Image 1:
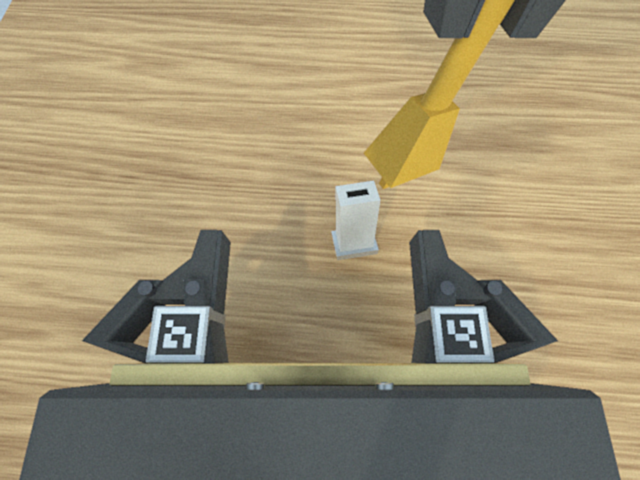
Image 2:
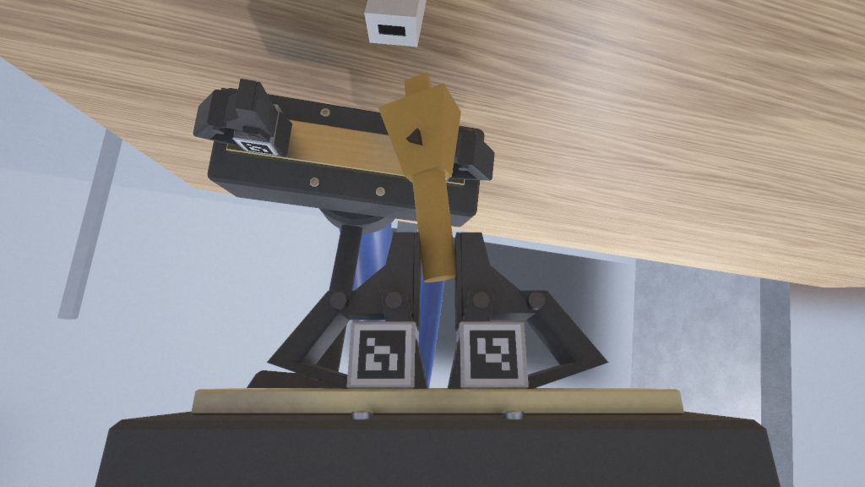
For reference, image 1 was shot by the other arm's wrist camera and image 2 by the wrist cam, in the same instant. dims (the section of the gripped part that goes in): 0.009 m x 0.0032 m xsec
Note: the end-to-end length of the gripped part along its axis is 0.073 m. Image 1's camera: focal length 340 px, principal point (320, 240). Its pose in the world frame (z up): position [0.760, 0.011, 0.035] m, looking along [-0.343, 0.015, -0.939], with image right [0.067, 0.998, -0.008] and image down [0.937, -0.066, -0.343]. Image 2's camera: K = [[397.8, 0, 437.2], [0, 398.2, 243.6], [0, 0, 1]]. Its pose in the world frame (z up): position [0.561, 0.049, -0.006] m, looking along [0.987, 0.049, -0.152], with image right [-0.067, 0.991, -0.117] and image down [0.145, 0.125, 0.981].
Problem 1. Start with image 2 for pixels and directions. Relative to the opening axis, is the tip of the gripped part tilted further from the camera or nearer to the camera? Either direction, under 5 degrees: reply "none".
none
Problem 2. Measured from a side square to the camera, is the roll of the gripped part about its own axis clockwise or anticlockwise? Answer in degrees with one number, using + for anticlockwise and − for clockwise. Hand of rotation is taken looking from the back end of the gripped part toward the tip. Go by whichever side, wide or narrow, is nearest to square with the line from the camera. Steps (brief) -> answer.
Across its tip, its midline runs from (406, 83) to (428, 74)
Square to the camera, that would run from (405, 80) to (429, 77)
So it's rolled about 20° anticlockwise
=> 20
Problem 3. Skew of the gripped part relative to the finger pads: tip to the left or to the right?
left
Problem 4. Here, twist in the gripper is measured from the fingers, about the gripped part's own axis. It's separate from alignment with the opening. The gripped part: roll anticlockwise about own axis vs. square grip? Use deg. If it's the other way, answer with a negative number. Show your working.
Across its tip, its midline runs from (406, 83) to (428, 74)
Square in the fingers, that would run from (405, 80) to (429, 78)
So it's rolled about 22° anticlockwise
=> 22
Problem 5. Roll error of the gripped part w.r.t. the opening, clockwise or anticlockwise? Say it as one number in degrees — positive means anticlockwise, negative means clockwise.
22
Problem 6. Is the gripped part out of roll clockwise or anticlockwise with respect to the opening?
anticlockwise
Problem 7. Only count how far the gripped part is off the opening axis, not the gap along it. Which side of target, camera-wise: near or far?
Far.
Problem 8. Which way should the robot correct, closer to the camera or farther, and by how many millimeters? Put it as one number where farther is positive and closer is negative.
-5.8 mm
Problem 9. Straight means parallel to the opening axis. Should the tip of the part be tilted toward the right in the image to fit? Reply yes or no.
yes
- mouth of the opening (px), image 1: (357, 193)
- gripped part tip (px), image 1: (389, 183)
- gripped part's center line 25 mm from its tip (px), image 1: (416, 136)
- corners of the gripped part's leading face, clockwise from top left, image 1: (378, 183), (394, 177), (399, 183), (382, 189)
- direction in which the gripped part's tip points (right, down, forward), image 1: [-0.20, 0.50, 0.85]
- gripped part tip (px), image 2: (417, 79)
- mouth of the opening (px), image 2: (391, 30)
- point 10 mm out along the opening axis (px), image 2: (387, 51)
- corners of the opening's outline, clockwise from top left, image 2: (378, 24), (404, 27), (405, 35), (379, 33)
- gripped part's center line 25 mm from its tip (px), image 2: (424, 139)
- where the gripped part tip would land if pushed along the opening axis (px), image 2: (421, 53)
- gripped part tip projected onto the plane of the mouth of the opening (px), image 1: (385, 204)
